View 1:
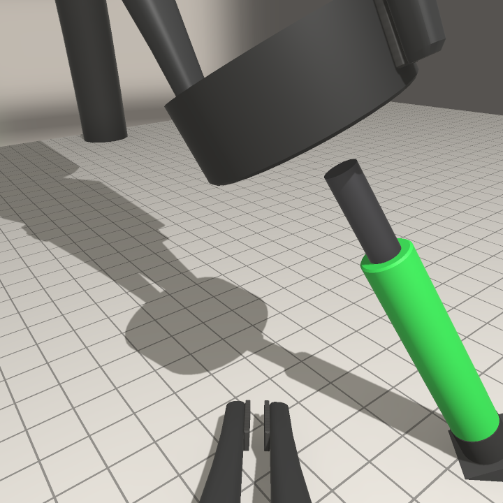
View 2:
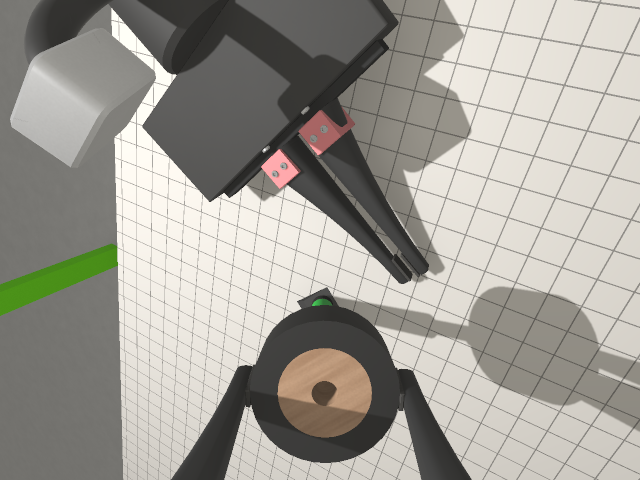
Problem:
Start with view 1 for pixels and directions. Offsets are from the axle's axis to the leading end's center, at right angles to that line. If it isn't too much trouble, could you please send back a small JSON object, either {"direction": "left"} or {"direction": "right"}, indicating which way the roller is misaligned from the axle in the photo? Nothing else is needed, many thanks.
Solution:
{"direction": "left"}
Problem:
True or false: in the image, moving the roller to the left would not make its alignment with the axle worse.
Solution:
False
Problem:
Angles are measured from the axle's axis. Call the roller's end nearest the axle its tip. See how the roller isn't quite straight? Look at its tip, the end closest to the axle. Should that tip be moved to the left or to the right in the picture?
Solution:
Right
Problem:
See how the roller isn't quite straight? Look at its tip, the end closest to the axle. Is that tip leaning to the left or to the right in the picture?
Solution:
Left
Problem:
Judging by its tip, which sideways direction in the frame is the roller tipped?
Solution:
Left
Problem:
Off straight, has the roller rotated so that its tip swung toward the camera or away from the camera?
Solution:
Toward the camera
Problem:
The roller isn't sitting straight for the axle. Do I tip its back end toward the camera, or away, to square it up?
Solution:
Toward
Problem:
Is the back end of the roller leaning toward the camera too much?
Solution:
No
